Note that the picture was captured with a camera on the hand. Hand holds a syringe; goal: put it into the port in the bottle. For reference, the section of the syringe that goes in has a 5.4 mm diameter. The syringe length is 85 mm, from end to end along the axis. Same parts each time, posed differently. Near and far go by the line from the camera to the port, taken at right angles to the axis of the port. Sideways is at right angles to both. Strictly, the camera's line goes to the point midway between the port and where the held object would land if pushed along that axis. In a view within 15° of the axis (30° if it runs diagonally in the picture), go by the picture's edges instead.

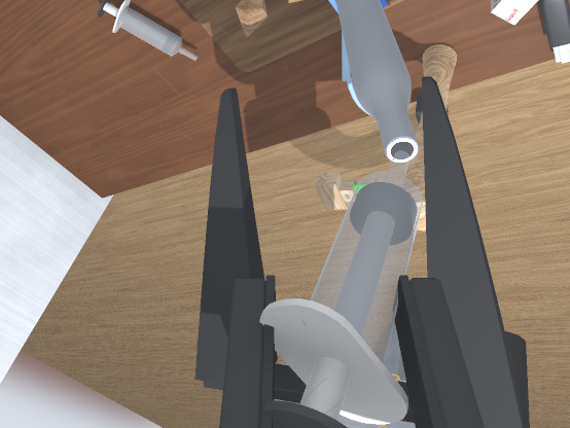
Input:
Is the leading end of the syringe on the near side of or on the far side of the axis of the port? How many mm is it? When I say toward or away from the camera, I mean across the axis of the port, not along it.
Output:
near side, 4.4 mm
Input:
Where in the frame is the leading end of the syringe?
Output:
(402, 156)
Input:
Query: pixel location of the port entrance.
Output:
(402, 150)

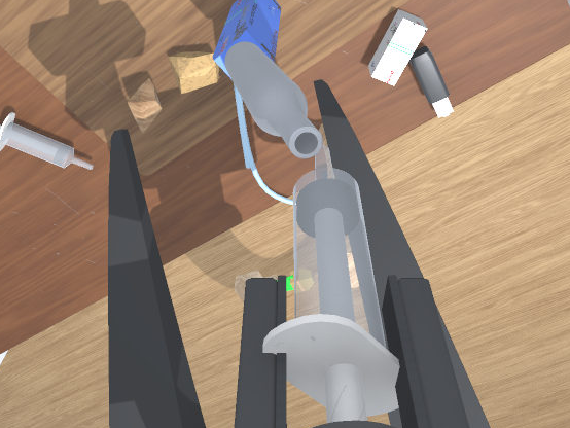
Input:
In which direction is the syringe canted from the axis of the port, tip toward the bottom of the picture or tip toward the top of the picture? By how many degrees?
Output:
up, 16 deg
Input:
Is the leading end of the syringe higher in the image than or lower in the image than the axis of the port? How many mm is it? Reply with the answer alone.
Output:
lower, 1.8 mm
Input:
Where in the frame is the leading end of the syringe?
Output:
(322, 150)
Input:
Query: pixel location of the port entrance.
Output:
(306, 143)

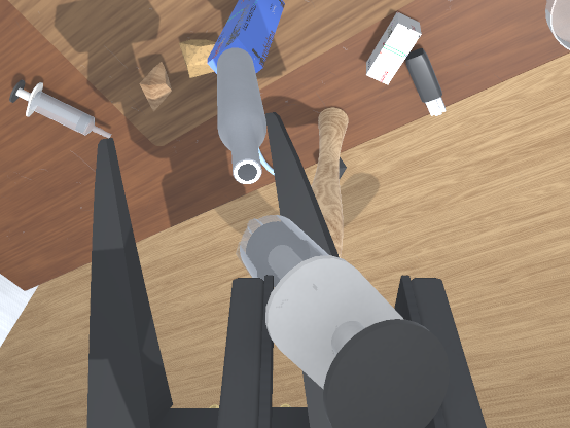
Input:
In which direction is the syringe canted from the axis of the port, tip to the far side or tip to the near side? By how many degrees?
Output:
far side, 16 deg
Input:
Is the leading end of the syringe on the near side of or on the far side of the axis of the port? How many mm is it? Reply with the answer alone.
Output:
far side, 3.4 mm
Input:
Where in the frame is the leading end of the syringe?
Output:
(254, 225)
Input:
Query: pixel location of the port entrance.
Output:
(247, 172)

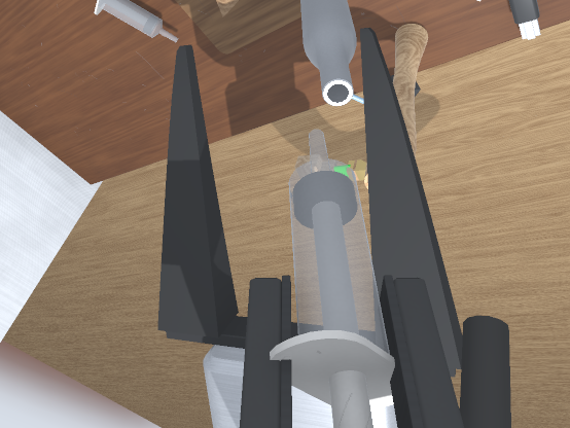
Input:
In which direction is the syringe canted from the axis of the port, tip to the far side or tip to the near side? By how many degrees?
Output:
near side, 7 deg
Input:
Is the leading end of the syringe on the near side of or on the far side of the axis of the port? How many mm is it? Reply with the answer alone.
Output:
near side, 1.6 mm
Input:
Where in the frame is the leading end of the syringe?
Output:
(316, 134)
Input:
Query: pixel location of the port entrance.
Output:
(338, 93)

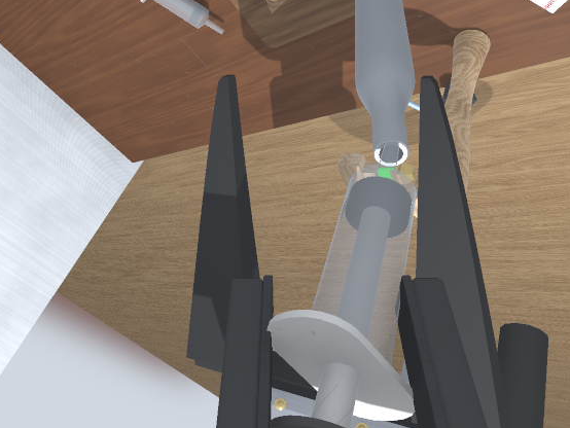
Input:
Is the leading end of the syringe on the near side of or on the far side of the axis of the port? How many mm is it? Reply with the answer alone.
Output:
near side, 3.4 mm
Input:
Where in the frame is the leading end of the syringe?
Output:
(391, 146)
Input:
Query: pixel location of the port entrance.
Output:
(391, 154)

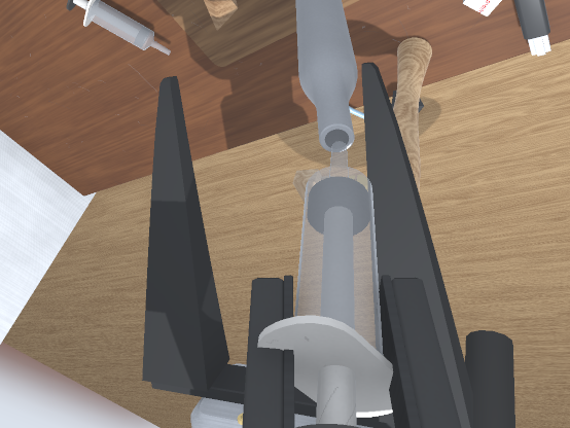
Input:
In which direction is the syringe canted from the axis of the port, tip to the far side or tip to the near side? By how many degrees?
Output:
near side, 1 deg
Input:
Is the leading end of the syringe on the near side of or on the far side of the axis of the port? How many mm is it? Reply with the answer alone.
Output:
far side, 2.6 mm
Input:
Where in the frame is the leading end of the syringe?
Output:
(339, 146)
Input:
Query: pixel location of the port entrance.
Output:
(336, 139)

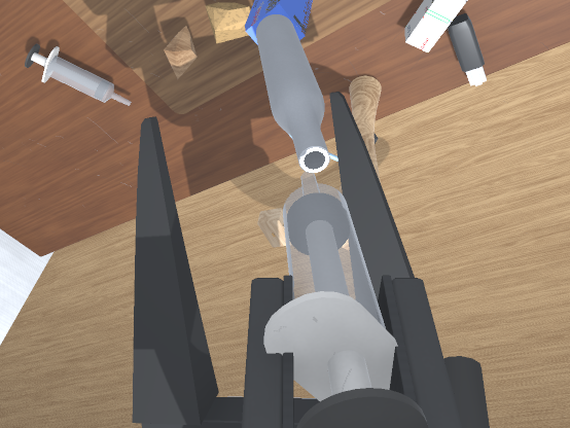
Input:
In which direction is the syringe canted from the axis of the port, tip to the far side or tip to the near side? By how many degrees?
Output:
far side, 5 deg
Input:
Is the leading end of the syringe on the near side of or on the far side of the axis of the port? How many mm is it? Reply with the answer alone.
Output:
near side, 1.2 mm
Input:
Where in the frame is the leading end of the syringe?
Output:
(308, 177)
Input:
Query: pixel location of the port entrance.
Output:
(314, 160)
